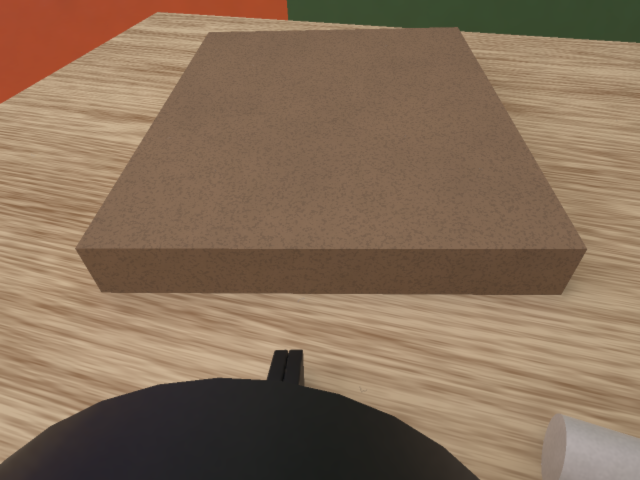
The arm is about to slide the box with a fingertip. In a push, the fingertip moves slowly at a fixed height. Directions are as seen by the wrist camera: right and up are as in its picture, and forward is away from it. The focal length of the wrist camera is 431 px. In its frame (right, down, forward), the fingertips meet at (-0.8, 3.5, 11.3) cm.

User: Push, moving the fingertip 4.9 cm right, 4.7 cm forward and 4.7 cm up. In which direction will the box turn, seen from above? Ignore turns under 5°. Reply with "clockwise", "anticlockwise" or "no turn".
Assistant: anticlockwise
